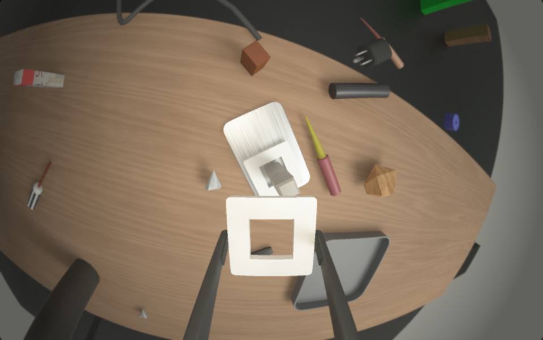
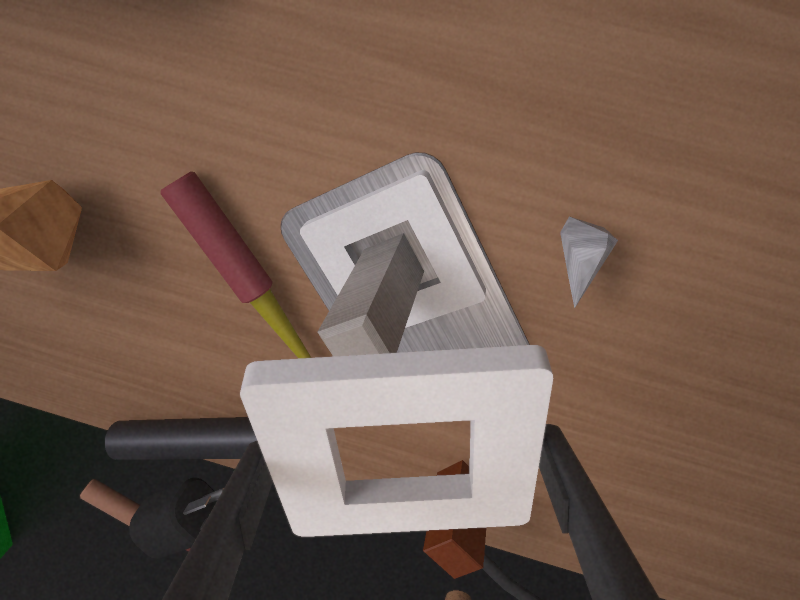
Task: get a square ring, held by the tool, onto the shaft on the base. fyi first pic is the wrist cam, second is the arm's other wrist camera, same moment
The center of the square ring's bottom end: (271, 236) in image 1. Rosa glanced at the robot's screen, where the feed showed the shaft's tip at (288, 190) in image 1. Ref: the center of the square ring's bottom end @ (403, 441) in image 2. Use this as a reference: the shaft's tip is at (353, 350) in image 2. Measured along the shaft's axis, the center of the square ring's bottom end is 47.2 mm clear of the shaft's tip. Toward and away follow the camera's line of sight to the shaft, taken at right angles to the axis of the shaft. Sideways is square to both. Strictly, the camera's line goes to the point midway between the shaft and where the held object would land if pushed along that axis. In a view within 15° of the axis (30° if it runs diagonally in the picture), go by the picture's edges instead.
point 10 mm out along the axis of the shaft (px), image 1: (292, 194)
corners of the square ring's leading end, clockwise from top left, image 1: (228, 195), (314, 195), (310, 270), (232, 270)
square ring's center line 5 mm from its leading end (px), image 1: (271, 239)
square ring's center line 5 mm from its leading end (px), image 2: (404, 462)
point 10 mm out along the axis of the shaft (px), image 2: (344, 370)
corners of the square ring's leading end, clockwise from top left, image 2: (242, 360), (547, 342), (524, 501), (297, 513)
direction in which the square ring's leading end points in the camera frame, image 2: [-0.02, -0.66, 0.75]
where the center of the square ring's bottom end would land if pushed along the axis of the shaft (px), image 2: (435, 319)
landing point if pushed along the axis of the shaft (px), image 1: (260, 205)

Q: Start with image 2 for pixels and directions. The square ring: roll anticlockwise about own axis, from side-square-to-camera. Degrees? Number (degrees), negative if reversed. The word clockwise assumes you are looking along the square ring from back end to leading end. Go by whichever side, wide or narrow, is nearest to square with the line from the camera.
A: 3

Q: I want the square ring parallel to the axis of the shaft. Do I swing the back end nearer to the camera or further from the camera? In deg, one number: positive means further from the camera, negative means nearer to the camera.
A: -7

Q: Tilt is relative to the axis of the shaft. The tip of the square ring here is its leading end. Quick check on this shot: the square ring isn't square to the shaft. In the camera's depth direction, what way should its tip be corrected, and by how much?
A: Away from the camera, 7°

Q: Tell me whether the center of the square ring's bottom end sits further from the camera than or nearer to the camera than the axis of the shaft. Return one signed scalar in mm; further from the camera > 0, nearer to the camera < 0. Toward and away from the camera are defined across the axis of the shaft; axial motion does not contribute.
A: -19.9

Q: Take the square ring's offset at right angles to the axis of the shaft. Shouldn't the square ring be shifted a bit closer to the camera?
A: No

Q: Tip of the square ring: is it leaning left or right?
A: Left.

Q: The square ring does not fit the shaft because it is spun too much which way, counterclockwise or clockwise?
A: clockwise
